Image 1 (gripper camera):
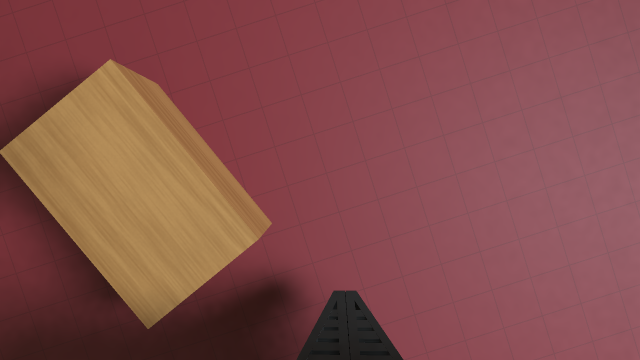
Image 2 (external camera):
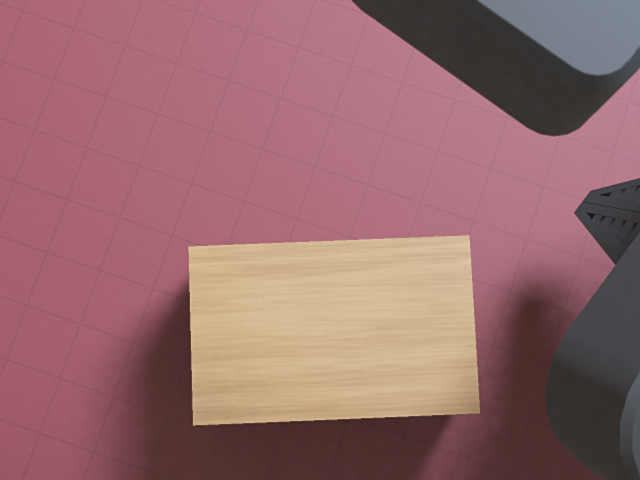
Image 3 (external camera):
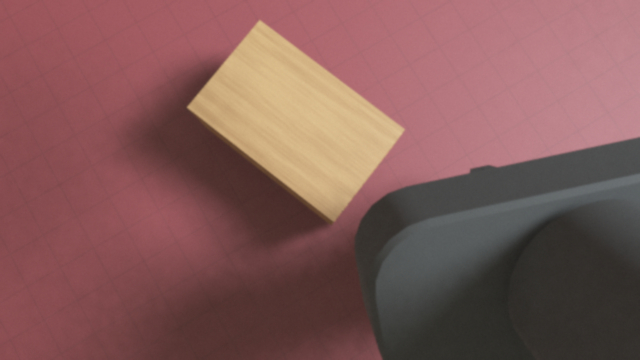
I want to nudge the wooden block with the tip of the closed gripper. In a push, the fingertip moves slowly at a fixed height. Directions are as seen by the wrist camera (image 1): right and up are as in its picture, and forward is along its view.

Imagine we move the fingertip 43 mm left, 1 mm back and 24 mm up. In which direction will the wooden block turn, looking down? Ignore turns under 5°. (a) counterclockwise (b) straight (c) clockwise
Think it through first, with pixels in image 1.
The push goes from (344, 303) to (223, 236).
In image 1, it goes mostly left.
The center of mass is at (153, 192). Projected to the push's height, it's at (148, 192).
The push's line passes through the center of mass.
Pushing left, through the center of mass, slides it with almost no turn.
Answer: b
